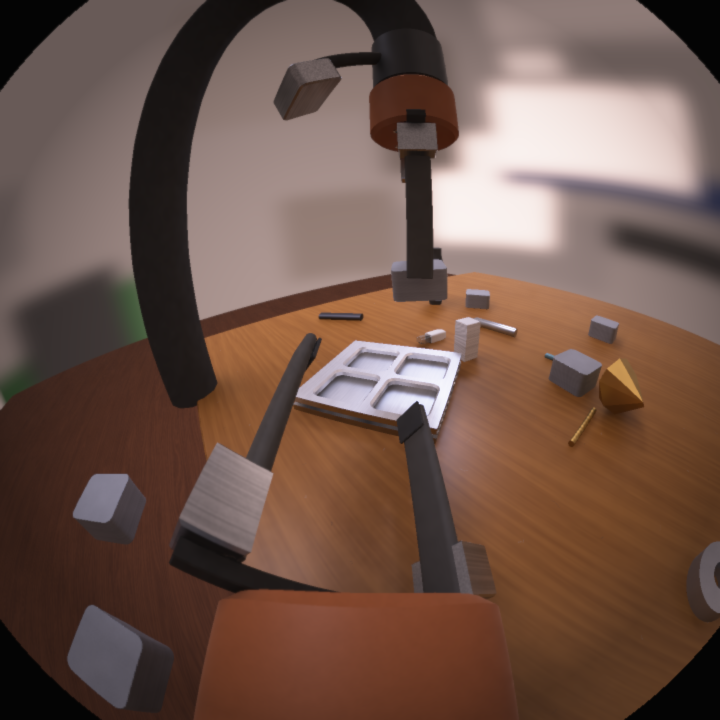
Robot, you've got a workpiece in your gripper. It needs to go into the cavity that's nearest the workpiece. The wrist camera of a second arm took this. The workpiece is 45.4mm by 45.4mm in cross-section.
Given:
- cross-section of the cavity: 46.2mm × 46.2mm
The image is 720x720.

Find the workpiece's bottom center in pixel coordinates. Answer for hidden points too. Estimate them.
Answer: [419, 293]
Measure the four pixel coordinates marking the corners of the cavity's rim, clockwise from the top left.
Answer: [408, 352], [450, 358], [441, 380], [393, 372]
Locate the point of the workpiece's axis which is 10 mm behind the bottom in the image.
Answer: [419, 282]
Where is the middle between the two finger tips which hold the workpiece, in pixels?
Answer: [418, 277]
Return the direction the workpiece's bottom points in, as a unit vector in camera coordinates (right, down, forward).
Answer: [0.12, 0.87, 0.47]
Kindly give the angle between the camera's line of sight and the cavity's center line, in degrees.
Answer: 62
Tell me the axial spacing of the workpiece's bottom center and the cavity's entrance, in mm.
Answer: 73.3
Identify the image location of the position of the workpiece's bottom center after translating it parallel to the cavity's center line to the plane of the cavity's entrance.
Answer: [419, 366]
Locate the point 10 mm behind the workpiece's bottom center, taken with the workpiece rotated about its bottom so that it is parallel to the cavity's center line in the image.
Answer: [419, 282]
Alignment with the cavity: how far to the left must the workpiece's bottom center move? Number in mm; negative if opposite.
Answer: -3.7
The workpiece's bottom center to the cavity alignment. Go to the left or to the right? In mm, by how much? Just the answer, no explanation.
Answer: 3.7 mm right
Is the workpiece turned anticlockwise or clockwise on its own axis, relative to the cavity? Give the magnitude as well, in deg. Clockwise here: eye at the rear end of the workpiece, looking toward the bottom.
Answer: 17 degrees anticlockwise
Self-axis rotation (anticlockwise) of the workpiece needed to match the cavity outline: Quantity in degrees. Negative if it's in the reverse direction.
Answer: -17
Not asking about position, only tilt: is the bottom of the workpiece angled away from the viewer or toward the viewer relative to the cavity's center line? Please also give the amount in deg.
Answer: 3 degrees away
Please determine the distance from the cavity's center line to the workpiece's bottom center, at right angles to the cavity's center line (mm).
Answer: 4.9
